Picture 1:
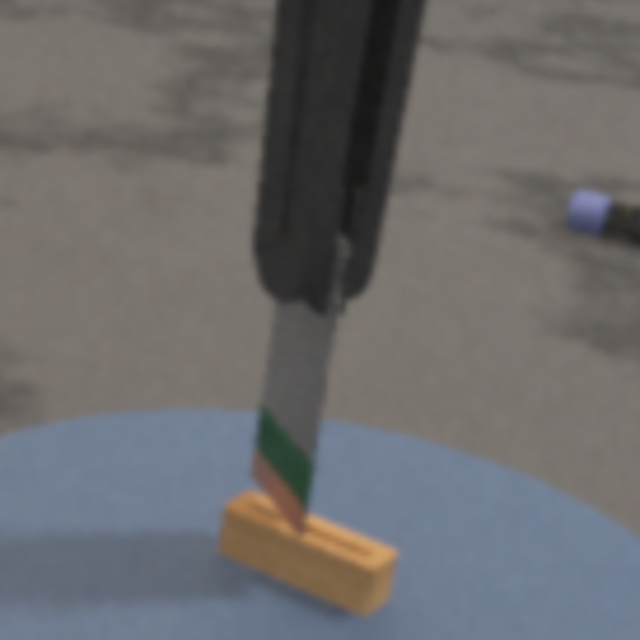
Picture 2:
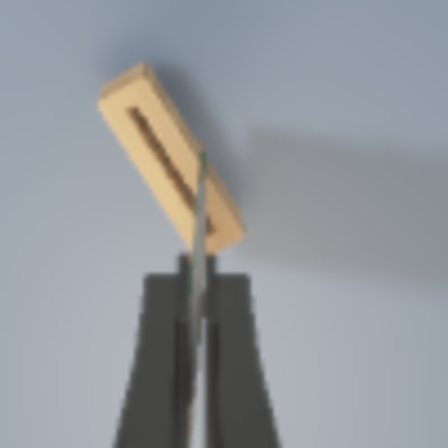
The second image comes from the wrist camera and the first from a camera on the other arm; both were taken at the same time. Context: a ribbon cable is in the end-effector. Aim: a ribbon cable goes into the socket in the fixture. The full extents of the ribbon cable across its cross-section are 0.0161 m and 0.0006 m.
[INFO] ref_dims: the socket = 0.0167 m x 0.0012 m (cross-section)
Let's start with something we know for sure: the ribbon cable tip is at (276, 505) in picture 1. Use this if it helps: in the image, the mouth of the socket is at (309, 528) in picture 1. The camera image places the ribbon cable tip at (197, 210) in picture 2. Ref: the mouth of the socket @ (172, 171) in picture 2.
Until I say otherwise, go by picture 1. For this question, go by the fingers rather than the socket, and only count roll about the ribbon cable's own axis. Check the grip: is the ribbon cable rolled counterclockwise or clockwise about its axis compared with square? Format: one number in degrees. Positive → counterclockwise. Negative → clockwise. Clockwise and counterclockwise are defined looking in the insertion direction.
-4

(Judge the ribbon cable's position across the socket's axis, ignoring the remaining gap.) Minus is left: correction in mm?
4.4 mm

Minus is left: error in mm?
-4.4 mm

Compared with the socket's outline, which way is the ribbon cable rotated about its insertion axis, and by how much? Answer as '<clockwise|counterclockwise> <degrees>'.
clockwise 35

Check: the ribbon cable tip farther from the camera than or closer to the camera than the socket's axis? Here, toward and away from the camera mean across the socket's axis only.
farther

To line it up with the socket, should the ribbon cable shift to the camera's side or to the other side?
the camera's side
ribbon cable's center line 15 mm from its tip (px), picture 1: (292, 393)
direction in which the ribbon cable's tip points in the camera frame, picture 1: [-0.13, 0.89, 0.44]
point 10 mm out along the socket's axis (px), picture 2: (170, 202)
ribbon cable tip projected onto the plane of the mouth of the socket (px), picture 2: (197, 205)
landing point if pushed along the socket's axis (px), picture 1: (274, 515)
